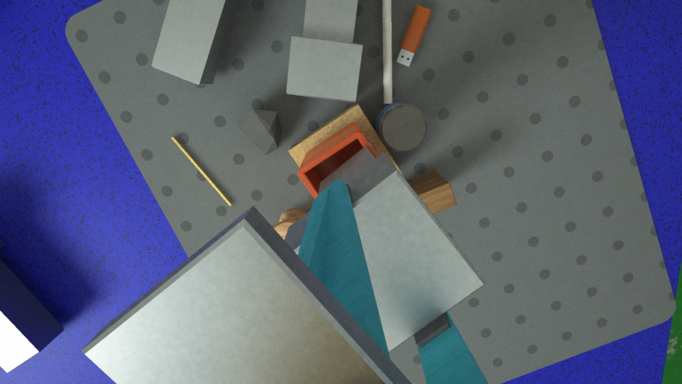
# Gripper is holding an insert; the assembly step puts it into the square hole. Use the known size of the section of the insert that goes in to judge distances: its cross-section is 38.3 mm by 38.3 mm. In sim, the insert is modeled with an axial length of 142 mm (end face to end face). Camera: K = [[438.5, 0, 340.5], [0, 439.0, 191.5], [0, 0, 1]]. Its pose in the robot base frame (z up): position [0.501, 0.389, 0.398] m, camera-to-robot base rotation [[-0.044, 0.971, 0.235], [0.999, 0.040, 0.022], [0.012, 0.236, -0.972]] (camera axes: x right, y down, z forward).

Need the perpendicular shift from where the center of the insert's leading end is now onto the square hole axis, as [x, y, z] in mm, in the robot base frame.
[-1.1, -8.2, 0.0]
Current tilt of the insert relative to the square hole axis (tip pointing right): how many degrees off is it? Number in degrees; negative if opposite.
0.0
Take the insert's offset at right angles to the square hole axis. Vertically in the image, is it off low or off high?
Low
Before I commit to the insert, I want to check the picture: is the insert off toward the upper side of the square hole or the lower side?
It's off toward the lower side in the picture.
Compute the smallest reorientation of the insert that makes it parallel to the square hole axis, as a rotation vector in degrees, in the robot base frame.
[0, 0, 0]
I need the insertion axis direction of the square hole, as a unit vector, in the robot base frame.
[0.00, 0.00, -1.00]
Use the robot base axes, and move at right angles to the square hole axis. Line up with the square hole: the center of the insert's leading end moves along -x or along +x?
-x
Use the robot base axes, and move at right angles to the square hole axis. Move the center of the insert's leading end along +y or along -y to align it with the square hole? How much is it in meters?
-y, 0.0082 m
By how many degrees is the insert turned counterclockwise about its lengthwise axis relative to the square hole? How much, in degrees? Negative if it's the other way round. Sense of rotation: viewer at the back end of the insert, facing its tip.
5.7
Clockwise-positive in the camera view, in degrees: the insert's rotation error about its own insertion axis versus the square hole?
-5.7°
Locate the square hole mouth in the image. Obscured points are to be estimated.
(348, 182)
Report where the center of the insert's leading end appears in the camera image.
(360, 185)
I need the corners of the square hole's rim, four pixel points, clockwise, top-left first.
(304, 173), (357, 138), (391, 190), (339, 223)
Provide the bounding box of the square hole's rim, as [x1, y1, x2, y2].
[304, 138, 391, 223]
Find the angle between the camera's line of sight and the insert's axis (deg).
13.3°
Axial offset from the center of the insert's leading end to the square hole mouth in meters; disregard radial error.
Can't tell exactly when looking along the axis: about 0.0000 to 0.0090 m. A side view would help.
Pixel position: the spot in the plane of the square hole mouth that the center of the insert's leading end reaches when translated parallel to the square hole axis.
(360, 184)
